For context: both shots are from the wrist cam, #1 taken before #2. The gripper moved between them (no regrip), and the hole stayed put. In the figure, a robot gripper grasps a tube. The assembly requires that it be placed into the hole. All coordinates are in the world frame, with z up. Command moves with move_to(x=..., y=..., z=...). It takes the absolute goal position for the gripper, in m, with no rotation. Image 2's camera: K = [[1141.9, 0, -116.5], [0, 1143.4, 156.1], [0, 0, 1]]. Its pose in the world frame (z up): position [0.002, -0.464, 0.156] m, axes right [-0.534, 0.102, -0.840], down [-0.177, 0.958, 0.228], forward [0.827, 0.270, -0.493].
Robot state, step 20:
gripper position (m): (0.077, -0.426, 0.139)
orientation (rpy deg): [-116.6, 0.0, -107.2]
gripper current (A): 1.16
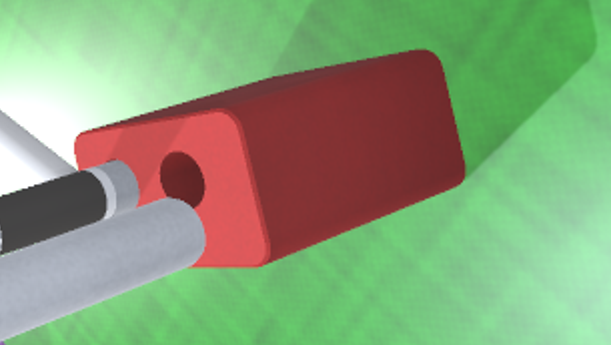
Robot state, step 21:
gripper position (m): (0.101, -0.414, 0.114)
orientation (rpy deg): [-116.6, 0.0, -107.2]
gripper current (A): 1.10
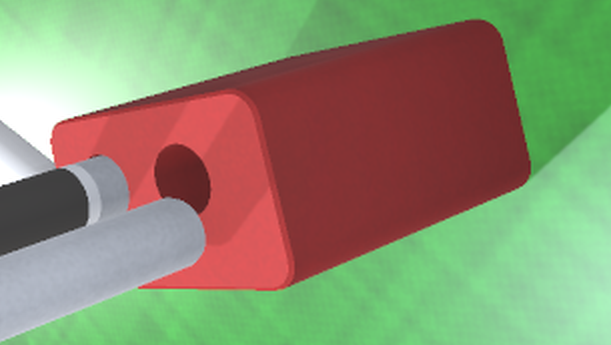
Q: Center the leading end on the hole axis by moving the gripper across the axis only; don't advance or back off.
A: move_to(x=0.104, y=-0.419, z=0.114)
